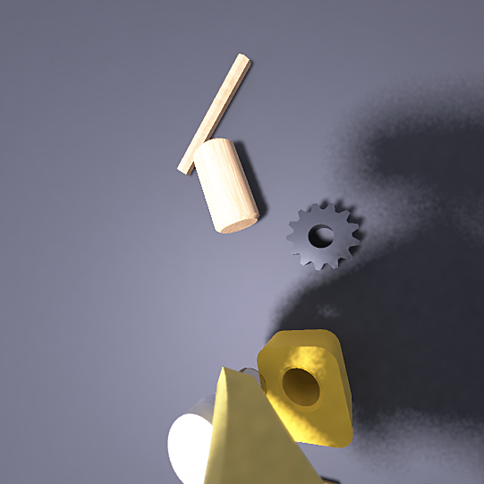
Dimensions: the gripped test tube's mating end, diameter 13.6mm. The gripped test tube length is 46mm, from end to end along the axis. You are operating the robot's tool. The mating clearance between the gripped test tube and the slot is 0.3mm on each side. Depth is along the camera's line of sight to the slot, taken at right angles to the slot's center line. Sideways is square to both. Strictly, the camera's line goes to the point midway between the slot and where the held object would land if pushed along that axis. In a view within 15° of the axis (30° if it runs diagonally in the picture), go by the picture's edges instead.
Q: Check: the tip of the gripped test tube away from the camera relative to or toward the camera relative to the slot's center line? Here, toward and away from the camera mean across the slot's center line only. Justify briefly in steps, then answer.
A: Tip at [251, 384], slot at [299, 388]
Gap along the axis ≈ 4.4 mm
Pushed straight in, it lands at [254, 380]
Its miss has a component of 21.2 px away from the camera
Scale that way ≈ 2.26 px/mm
Offset = 21.2 / 2.26 = 9.4 mm
=> Away

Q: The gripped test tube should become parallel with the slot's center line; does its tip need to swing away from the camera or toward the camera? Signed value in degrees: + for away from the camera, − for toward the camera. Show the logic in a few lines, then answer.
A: Tip at [251, 384]
30 mm back along its center line: [221, 420]
If it were straight, that would be at [217, 430]
The difference has a component of 9.1 px toward the camera
At about 2.9 px/mm, that's 9.1 / 2.9 = 3.1 mm
Its rear end leans asin(3.1 / 30) = 6° that way, so its tip points away from the camera
=> -6

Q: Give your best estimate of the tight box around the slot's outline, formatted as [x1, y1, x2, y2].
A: [281, 369, 319, 408]

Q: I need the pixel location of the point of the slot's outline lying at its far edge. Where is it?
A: [291, 403]

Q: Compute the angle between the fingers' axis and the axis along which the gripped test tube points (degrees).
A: 27°

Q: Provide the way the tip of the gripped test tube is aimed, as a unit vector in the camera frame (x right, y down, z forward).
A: [0.44, 0.16, 0.88]

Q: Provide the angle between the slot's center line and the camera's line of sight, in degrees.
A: 28°
